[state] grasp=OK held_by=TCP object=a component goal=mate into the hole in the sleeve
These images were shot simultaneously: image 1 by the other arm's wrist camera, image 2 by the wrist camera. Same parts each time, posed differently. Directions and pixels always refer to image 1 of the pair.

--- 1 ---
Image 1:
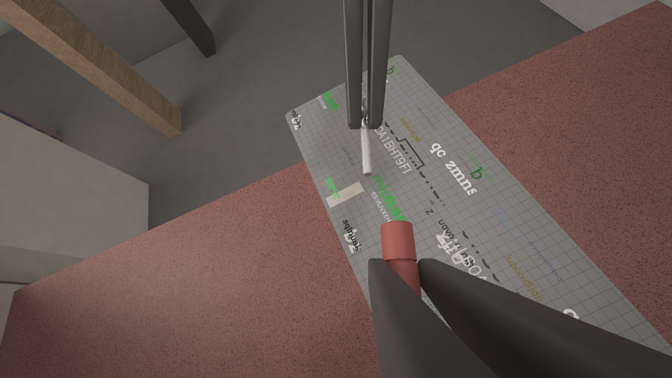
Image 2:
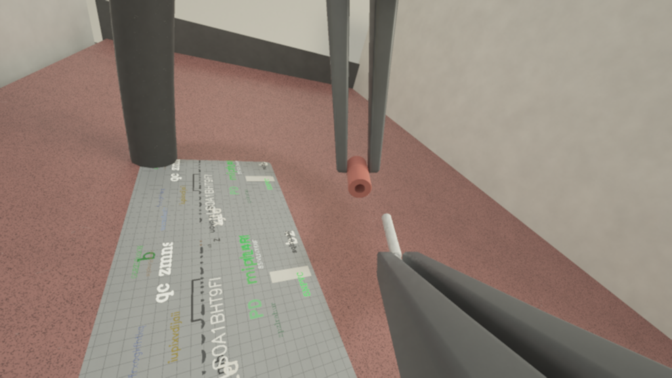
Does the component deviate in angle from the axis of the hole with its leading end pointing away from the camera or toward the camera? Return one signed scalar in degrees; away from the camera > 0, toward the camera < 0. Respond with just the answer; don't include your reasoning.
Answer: -0.3
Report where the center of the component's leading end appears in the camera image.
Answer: [367, 174]
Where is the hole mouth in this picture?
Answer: [396, 225]
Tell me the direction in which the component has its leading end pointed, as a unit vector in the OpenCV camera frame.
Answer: [0.00, 0.90, -0.43]

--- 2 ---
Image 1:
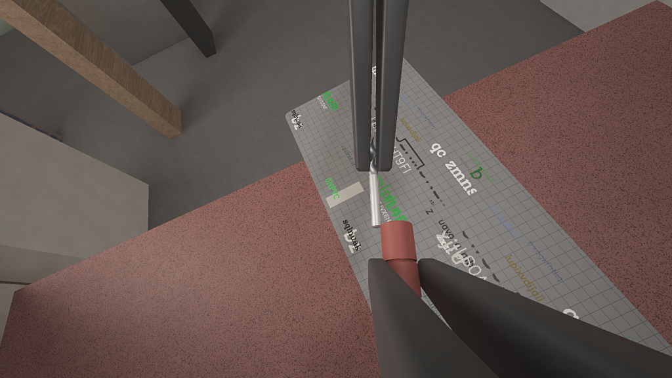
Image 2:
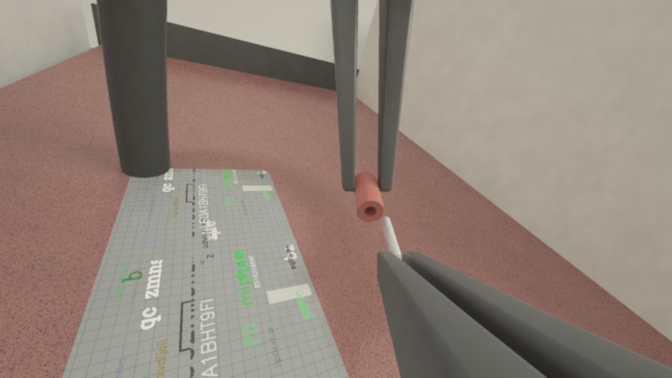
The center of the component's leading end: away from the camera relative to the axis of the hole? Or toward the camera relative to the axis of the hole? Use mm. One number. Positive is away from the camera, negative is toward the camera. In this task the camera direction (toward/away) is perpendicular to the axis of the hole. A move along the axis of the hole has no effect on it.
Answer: +3.2
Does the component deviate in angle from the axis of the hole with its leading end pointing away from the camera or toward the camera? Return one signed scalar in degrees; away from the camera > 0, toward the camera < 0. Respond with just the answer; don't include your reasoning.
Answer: +2.7
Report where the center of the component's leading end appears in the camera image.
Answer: [376, 227]
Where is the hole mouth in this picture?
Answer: [396, 225]
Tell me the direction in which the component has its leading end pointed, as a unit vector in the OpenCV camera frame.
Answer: [0.00, 0.92, -0.38]

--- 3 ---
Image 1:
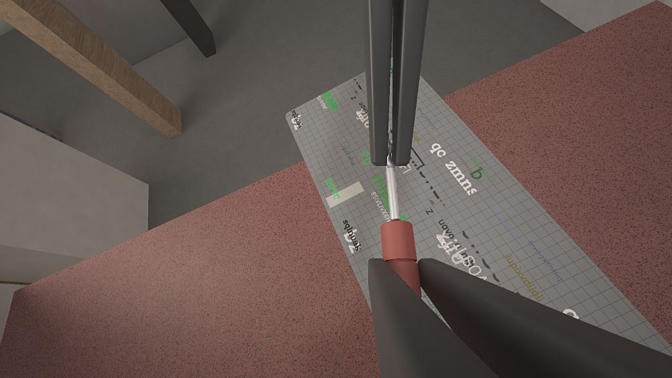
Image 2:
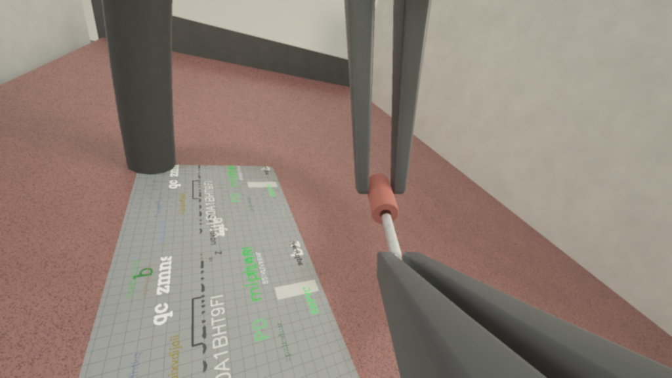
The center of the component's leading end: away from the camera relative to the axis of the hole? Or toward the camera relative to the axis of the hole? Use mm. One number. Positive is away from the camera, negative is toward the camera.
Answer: 0.0
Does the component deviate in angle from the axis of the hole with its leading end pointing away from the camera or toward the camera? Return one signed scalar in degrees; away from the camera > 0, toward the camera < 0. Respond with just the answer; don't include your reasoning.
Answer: 0.0
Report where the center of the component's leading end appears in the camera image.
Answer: [395, 221]
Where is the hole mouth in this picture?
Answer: [396, 225]
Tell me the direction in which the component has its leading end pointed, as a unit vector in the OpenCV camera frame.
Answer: [0.00, 0.90, -0.43]
